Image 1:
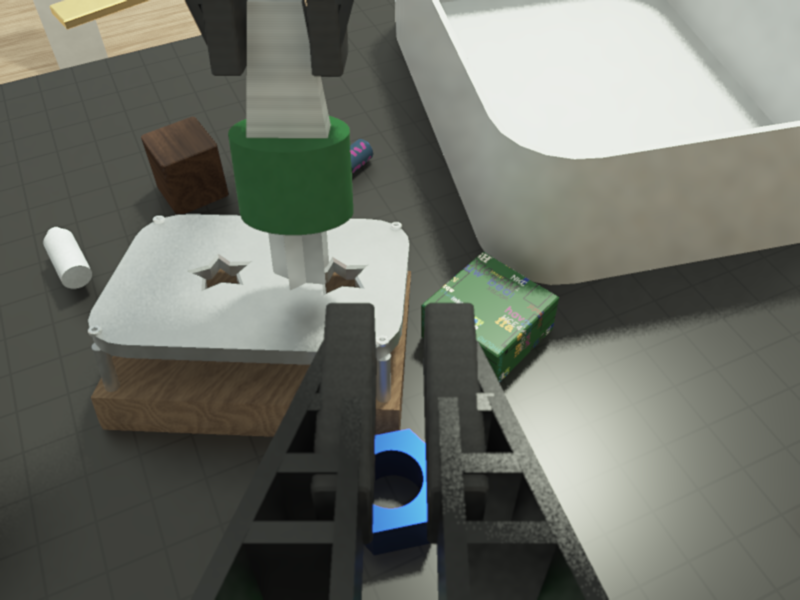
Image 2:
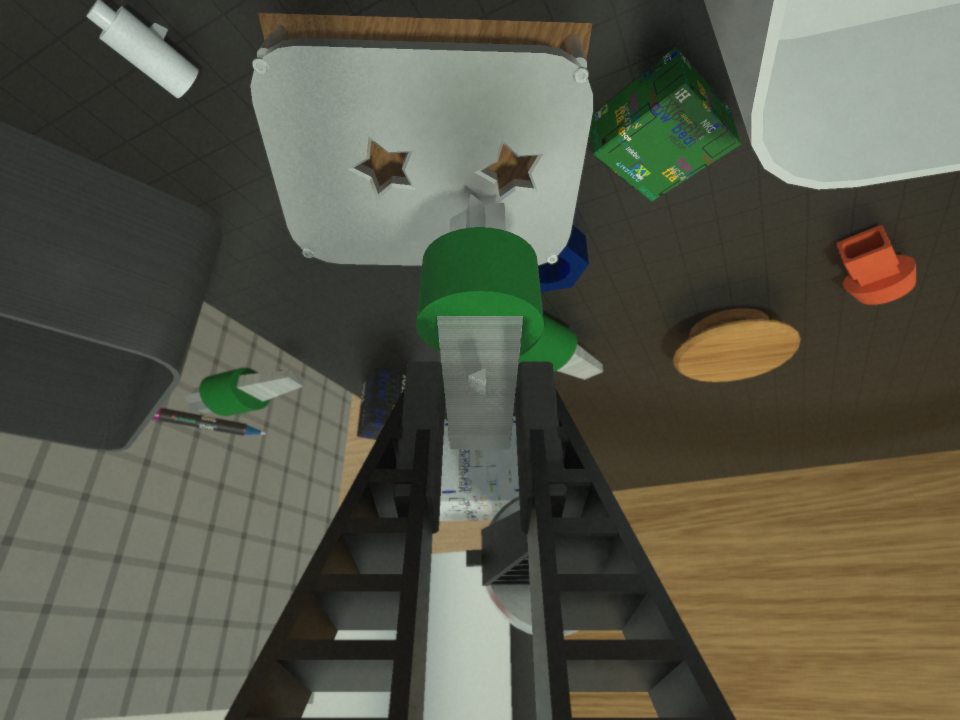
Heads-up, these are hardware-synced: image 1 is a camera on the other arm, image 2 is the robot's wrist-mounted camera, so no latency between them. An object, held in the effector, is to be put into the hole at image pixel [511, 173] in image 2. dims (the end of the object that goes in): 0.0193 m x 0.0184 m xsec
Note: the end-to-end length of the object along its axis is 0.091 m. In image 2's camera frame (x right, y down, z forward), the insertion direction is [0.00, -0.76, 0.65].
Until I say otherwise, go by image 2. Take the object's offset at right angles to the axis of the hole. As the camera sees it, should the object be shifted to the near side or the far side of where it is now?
the near side
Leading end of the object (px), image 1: x=303, y=274
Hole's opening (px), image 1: x=338, y=275
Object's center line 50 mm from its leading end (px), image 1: x=289, y=138
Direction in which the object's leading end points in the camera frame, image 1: [0.01, 0.79, 0.61]
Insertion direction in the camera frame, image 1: [0.01, 0.79, 0.61]
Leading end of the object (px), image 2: x=480, y=217
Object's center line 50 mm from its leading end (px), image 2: x=480, y=321
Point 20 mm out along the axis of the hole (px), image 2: x=513, y=207
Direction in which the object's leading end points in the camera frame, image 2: [0.00, -0.76, 0.65]
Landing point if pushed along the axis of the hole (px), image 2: x=480, y=202
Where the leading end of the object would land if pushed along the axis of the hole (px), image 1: x=305, y=294
